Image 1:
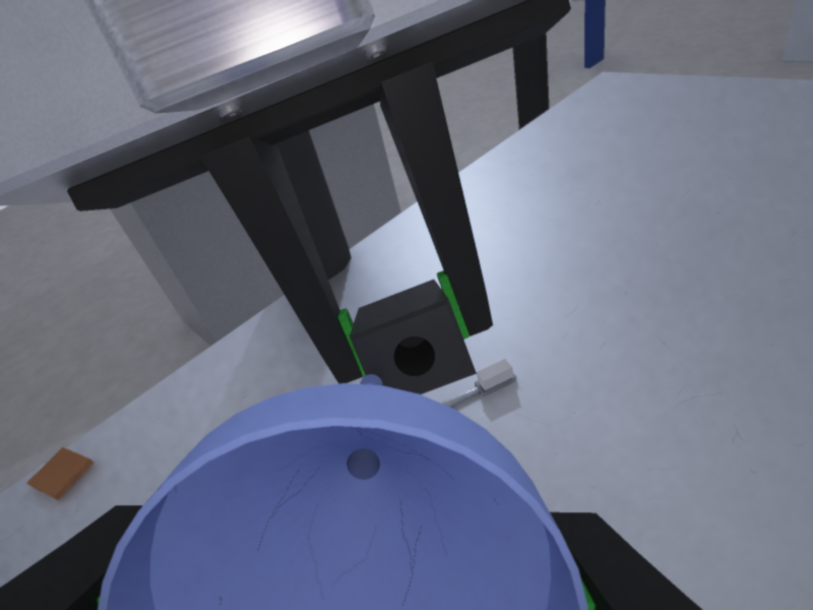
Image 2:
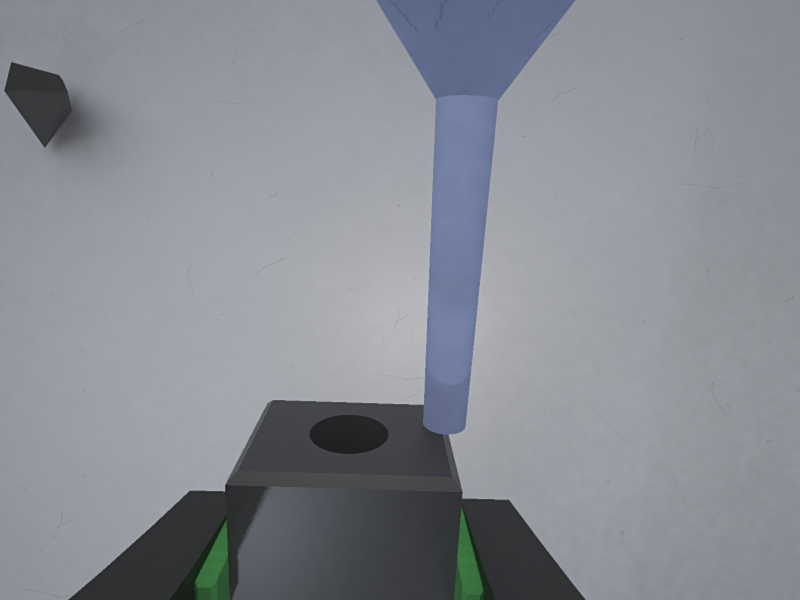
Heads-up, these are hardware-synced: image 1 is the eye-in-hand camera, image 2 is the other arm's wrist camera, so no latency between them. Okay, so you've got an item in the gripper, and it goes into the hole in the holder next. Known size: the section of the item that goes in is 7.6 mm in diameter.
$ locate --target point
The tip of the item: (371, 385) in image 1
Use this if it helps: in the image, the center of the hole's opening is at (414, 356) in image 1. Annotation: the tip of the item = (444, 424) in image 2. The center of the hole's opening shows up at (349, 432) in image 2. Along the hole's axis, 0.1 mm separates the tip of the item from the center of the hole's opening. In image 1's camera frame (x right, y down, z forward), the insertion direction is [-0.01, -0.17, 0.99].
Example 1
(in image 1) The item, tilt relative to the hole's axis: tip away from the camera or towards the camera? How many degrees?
0.0°
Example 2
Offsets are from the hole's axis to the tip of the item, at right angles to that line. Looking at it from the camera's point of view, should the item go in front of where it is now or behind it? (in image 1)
front
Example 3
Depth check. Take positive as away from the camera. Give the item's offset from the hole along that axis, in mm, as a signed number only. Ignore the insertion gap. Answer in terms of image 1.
+7.4
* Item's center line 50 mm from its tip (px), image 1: (361, 483)
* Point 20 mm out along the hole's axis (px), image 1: (419, 380)
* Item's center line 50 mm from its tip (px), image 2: (471, 40)
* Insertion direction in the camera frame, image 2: [-0.04, 0.97, 0.23]
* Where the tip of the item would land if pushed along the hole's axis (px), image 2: (444, 424)
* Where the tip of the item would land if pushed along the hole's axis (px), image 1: (371, 385)
